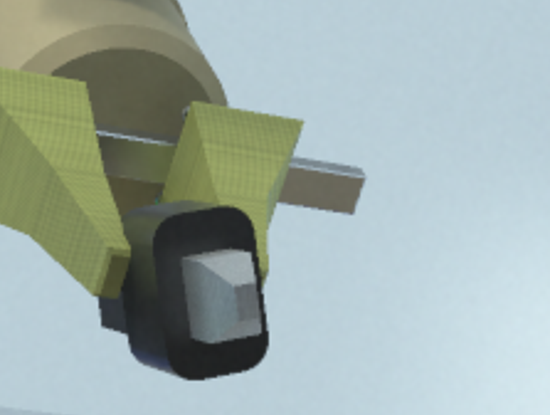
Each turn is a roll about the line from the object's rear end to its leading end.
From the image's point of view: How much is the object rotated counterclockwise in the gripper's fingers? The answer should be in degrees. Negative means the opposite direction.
18
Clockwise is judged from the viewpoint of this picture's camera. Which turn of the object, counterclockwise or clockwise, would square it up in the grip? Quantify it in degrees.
clockwise, 18 degrees
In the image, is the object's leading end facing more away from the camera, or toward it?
toward
